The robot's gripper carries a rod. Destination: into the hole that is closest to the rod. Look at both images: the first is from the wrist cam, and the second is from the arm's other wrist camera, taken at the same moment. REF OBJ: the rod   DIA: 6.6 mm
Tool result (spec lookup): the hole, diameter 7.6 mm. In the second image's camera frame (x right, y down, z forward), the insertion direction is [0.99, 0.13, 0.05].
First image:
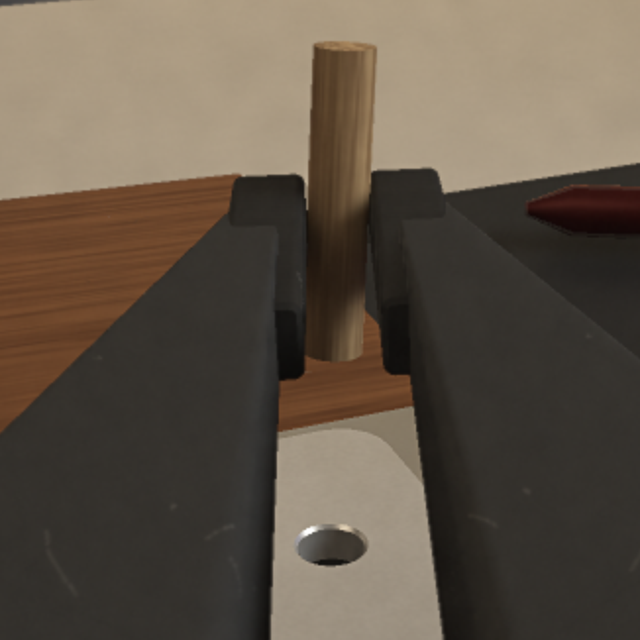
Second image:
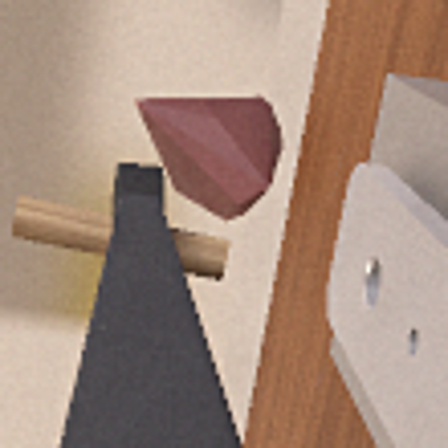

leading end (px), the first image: (331, 350)
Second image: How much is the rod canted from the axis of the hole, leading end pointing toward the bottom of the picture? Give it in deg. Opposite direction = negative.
+5
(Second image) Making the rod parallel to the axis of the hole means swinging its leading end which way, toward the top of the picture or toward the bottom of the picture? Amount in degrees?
5° up
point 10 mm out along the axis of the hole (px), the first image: (330, 465)
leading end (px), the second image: (224, 260)
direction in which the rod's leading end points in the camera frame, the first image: [-0.04, 0.98, 0.22]
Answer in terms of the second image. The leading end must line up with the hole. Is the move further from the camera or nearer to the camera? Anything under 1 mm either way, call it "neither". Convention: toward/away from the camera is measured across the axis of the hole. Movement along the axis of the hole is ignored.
neither
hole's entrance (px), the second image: (371, 283)
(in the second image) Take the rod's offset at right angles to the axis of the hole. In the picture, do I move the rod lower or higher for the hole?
Move it lower in the picture.
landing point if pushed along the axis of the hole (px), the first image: (333, 540)
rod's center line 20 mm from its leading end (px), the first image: (339, 172)
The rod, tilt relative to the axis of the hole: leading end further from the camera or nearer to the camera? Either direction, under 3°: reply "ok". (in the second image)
ok
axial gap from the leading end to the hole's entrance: 2.4 cm
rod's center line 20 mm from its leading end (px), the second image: (100, 233)
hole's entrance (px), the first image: (331, 544)
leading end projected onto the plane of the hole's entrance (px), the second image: (371, 278)
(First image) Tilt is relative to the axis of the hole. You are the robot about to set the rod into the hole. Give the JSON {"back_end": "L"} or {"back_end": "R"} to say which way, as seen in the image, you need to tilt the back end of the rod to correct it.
{"back_end": "L"}
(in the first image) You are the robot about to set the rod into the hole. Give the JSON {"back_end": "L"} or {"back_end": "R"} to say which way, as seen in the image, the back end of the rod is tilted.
{"back_end": "R"}
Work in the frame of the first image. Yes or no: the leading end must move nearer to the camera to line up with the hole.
yes
